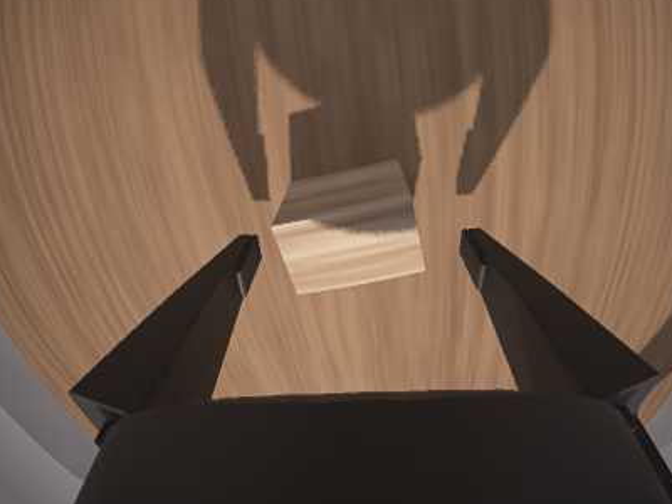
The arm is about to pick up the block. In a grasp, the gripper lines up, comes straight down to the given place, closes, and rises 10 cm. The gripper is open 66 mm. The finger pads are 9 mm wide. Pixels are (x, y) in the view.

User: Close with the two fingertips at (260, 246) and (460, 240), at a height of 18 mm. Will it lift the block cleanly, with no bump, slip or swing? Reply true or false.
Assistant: true
